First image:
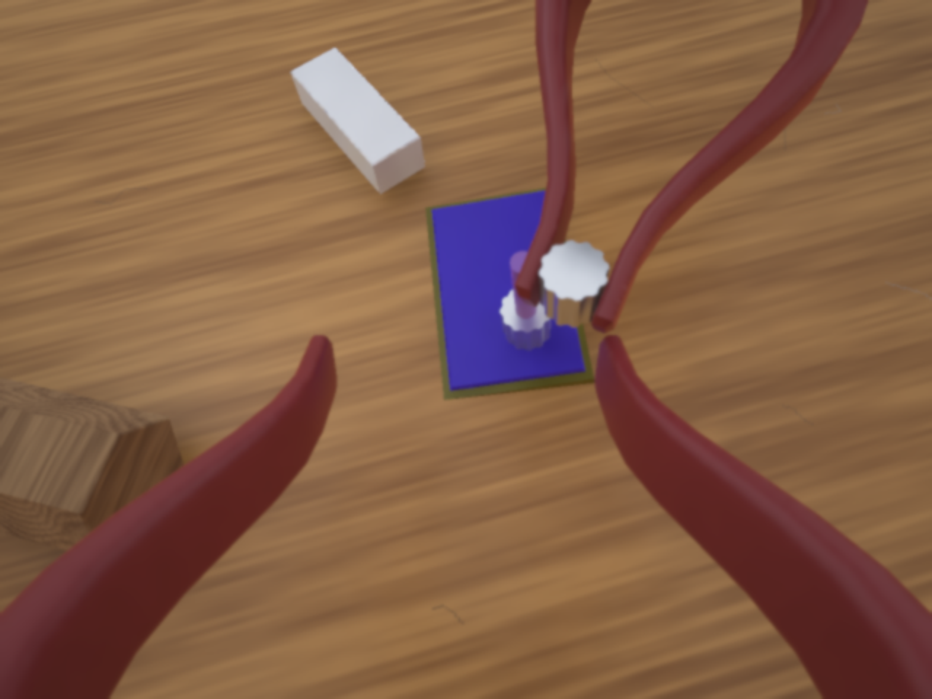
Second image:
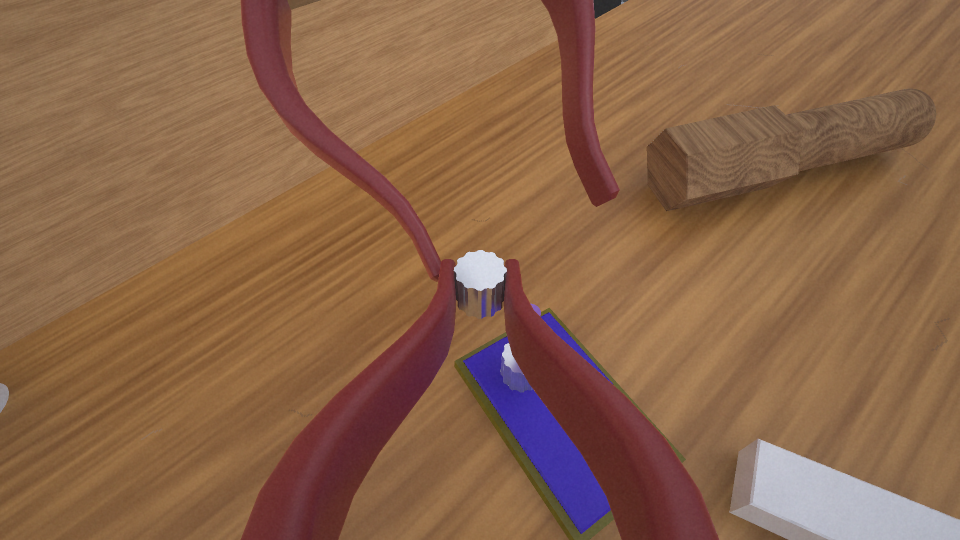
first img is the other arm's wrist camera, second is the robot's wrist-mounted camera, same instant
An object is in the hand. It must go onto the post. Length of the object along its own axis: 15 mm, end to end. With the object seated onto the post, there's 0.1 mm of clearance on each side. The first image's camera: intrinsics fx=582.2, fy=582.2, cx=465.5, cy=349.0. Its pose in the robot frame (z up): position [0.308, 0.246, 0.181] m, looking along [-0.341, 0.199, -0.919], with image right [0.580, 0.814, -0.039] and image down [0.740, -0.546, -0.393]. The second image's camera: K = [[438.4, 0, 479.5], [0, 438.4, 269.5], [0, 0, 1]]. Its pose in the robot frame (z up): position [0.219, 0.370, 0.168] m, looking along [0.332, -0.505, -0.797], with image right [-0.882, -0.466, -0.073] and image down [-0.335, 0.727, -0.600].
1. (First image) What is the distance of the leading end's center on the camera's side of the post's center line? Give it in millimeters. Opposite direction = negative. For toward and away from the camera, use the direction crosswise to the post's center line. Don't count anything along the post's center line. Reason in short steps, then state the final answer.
The first image: leading end at [571, 299], post at [522, 262]
The second image: leading end at [480, 298], post at [530, 312]
Let g be the gap along the axis, d the offset away from the first image's camera, and s the offset to the right in the first image
s ≈ 12.6 mm
In the first image it looks -10.3 mm out along the axis: 0.52 g + 0.85 d - 0.07 s = -10.3
In the second image it looks 1.7 mm out along the axis: 0.57 g - 0.68 d - 0.47 s = 1.7
Solving: g = 0.1 mm, d = -11.1 mm
Answer: +11.1
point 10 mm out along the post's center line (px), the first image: [521, 241]
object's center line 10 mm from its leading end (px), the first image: [573, 279]
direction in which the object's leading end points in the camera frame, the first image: [0.12, 0.38, 0.92]
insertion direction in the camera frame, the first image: [0.12, 0.38, 0.92]
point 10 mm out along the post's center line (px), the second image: [533, 293]
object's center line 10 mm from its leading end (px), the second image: [480, 279]
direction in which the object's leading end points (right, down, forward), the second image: [0.00, 0.64, 0.77]
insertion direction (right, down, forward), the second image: [0.00, 0.64, 0.77]
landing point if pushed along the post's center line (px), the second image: [480, 298]
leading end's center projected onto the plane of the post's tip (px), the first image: [571, 299]
